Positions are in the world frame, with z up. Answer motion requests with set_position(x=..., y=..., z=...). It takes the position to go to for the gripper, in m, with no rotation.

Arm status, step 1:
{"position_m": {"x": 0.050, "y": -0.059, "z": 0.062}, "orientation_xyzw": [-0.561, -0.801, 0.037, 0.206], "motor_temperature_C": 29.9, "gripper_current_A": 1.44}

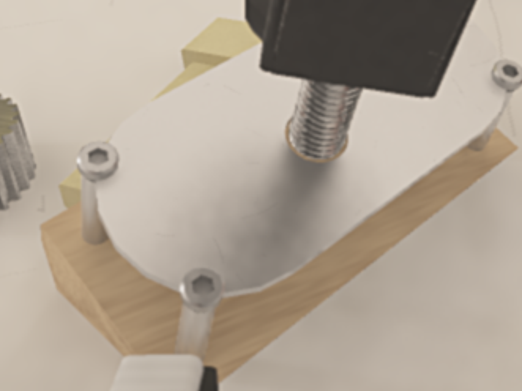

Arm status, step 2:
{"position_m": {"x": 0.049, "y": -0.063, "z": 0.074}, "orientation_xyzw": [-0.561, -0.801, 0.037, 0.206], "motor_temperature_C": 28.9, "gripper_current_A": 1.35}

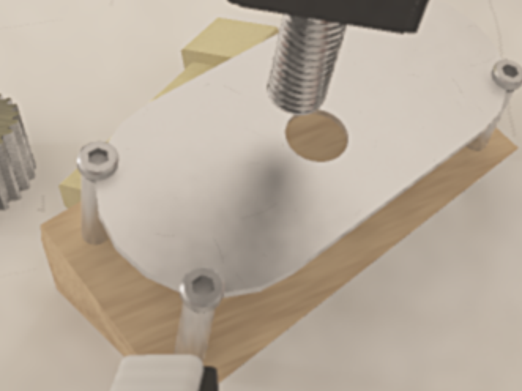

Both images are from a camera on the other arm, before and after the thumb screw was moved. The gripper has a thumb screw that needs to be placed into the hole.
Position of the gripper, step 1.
{"x": 0.050, "y": -0.059, "z": 0.062}
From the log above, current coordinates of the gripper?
{"x": 0.049, "y": -0.063, "z": 0.074}
